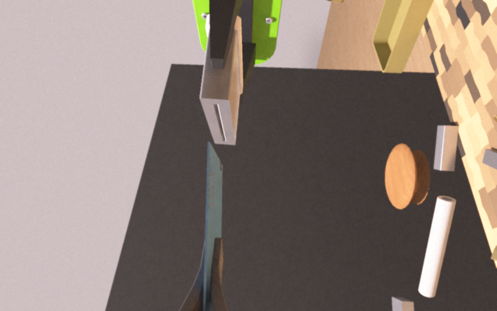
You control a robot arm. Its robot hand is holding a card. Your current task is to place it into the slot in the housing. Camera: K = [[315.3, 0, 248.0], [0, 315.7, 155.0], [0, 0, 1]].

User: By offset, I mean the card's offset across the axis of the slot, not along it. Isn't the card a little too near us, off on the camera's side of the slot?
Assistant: Yes

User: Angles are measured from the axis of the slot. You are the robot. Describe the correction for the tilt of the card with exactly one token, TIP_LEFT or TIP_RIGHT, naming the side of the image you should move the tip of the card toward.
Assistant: TIP_RIGHT

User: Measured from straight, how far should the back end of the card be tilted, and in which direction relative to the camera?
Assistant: 2.6°, toward the camera

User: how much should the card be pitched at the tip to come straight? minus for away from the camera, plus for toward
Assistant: -2.6°

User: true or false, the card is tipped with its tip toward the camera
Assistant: true
